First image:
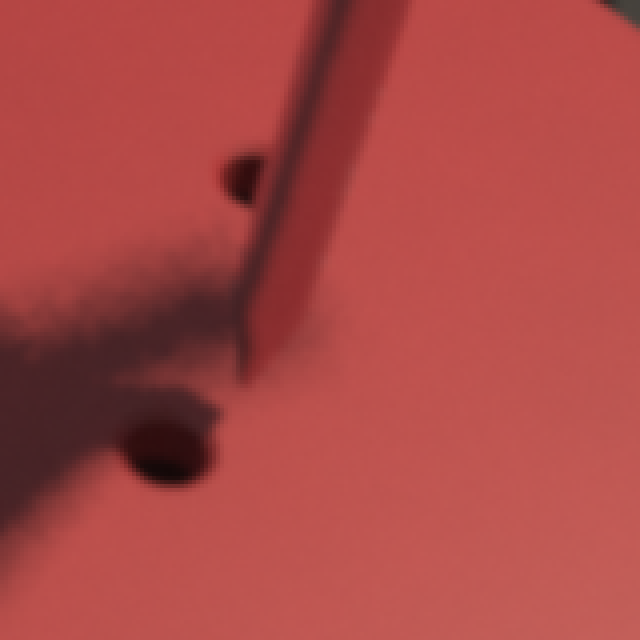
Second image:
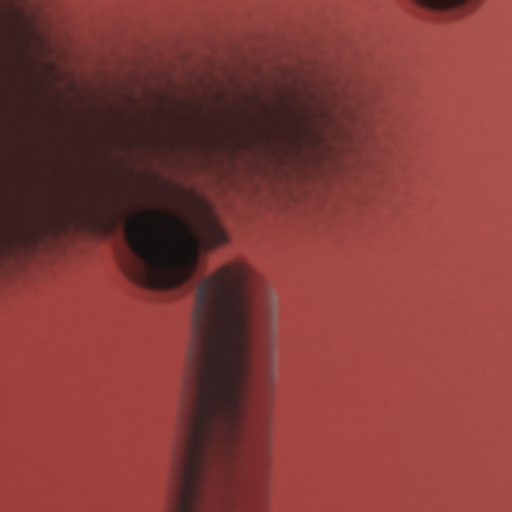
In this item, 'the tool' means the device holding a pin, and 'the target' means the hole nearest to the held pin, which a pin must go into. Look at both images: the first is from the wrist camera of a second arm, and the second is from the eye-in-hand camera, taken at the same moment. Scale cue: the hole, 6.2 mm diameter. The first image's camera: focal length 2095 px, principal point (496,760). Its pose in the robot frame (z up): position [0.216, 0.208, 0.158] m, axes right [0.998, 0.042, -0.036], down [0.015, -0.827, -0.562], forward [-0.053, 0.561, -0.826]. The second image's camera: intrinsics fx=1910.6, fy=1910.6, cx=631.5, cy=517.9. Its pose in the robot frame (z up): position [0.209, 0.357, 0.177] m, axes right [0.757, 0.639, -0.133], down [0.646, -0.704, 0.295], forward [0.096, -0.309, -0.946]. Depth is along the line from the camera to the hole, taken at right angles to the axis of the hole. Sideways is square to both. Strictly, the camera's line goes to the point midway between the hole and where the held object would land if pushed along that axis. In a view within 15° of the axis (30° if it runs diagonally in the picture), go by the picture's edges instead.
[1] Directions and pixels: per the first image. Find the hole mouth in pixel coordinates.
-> (167,447)
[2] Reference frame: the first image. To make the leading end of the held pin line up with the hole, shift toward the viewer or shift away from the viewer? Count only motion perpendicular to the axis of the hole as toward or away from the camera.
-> toward
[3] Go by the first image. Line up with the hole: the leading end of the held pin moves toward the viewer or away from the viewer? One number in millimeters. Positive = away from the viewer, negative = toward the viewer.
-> -4.7
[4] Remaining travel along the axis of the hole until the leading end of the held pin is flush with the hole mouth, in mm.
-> 3.0 mm
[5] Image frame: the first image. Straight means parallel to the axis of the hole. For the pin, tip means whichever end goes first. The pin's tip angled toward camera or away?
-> toward
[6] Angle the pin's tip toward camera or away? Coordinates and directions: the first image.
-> away
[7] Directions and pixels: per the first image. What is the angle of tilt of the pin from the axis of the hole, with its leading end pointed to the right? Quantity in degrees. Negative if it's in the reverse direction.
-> -4
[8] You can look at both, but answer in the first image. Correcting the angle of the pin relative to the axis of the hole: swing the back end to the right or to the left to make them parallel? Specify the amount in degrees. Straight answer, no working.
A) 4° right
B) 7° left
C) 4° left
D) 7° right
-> C
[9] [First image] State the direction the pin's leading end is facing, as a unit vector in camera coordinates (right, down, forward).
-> [-0.30, 0.54, 0.78]
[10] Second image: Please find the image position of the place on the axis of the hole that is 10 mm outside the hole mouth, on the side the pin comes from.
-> (130,310)
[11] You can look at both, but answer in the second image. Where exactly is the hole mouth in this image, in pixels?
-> (154,254)
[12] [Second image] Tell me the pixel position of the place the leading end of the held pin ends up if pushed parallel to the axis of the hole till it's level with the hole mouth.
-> (245,244)
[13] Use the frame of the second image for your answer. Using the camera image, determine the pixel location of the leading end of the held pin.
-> (240,259)
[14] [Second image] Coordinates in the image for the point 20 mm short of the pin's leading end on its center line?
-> (228,381)
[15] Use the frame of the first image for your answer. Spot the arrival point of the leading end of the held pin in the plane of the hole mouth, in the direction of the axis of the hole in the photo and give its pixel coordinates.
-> (238,410)
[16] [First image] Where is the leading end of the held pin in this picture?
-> (244,383)
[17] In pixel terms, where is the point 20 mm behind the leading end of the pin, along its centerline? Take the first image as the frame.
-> (310,167)
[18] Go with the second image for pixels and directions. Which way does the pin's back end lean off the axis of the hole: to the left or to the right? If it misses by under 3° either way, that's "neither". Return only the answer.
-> right
